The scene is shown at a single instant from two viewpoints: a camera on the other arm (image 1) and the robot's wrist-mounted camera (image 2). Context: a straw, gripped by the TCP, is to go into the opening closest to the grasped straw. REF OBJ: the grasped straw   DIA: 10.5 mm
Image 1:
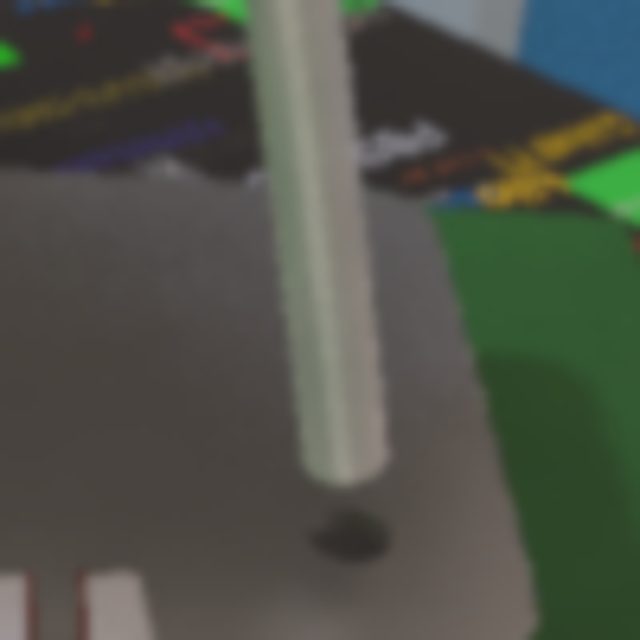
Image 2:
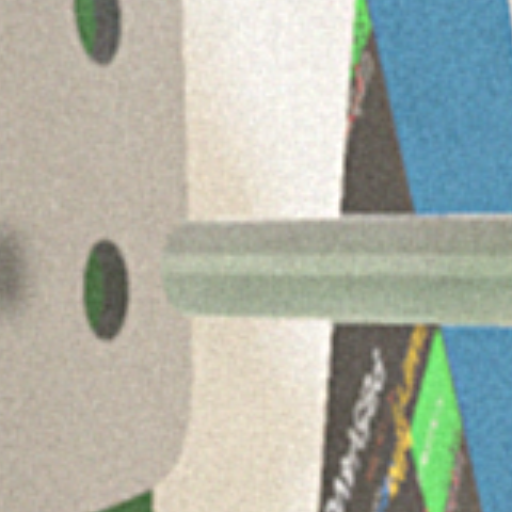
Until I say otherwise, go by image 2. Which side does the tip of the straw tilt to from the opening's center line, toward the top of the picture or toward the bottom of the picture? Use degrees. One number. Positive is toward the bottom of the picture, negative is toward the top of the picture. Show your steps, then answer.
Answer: Tip at (191, 268)
30 mm back along its center line: (446, 269)
If it were straight, that would be at (467, 263)
The difference has a component of 6.1 px toward the bottom of the picture
At about 10.21 px/mm, that's 6.1 / 10.21 = 0.6 mm
Its tail end leans asin(0.6 / 30) = 1° that way, so its tip points toward the top of the picture
Final answer: -1
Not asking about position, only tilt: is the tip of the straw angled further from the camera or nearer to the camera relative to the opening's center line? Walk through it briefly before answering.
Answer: If it were straight, the straw would be seen about 67° from end-on
It's seen about 55° from end-on
Its tail end leans 67 - 55 = 12° nearer to the camera, so its tip points further from the camera
Final answer: Further
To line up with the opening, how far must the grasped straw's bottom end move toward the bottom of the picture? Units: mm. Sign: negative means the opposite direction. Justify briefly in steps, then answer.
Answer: Tip at (191, 268), opening at (106, 290)
Gap along the axis ≈ 10.8 mm
Pushed straight in, it lands at (99, 269)
Its miss has a component of 20.6 px toward the top of the picture
Scale that way ≈ 9.18 px/mm
Offset = 20.6 / 9.18 = 2.2 mm
Final answer: 2.2
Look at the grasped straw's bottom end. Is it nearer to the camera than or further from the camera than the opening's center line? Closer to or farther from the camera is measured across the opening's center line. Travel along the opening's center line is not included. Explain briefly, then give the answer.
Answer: Image 2: tip at (191, 268), opening at (106, 290)
Image 1: tip at (345, 458), opening at (349, 535)
Let g be the gap along the axis, d the offset away from image 2's camera, and s the offset downward in image 2
s ≈ -2.2 mm
In image 2 it looks 8.9 mm out along the axis: 0.89 g + 0.45 d = 8.9
In image 1 it looks -2.1 mm across the axis (right is positive): 0.99 d + 0.16 s = -2.1
Solving: g = 10.9 mm, d = -1.8 mm
Final answer: Nearer
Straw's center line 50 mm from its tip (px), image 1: (305, 109)
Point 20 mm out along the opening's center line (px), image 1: (369, 410)
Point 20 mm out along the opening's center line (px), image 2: (278, 288)
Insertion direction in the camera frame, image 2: [-0.95, 0.01, 0.31]
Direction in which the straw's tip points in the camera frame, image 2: [-0.87, -0.02, 0.50]
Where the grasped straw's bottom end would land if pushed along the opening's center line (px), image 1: (335, 523)
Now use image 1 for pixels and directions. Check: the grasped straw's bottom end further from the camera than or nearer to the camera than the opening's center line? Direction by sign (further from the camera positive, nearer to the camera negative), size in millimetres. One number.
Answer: 2.0
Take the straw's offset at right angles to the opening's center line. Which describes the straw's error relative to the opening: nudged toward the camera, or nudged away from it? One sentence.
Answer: It's nudged away from the camera.
